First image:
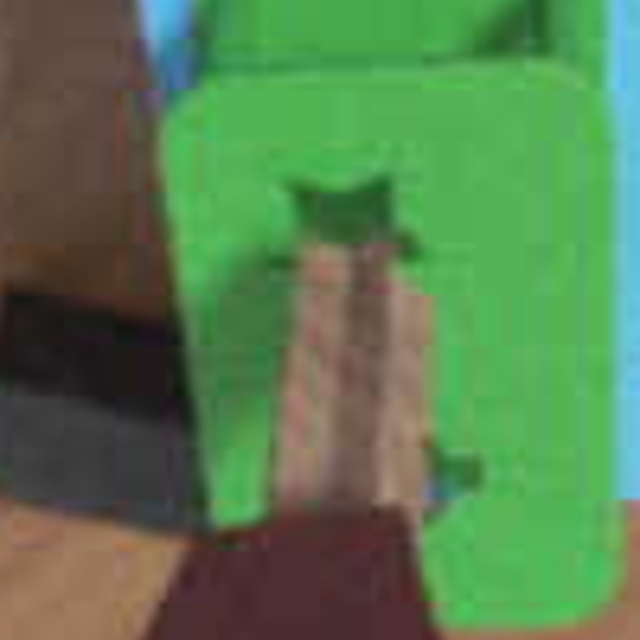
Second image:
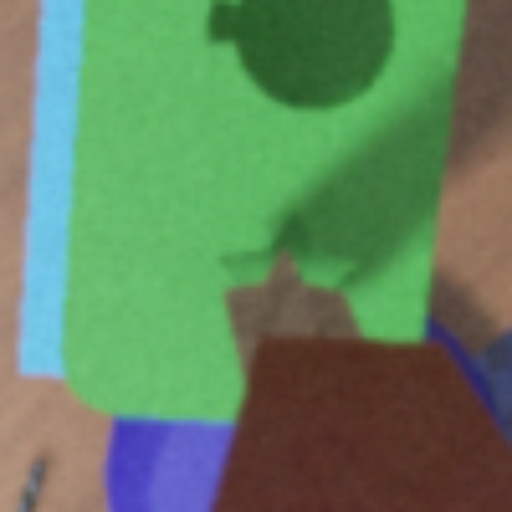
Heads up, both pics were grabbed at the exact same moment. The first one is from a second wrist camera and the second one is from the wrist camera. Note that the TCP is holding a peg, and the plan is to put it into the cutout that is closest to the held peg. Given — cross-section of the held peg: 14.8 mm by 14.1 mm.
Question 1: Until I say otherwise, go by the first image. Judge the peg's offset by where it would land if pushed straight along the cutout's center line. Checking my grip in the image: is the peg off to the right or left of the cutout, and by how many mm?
Right, 1.6 mm
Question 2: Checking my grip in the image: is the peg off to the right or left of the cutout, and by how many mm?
Right, 1.6 mm
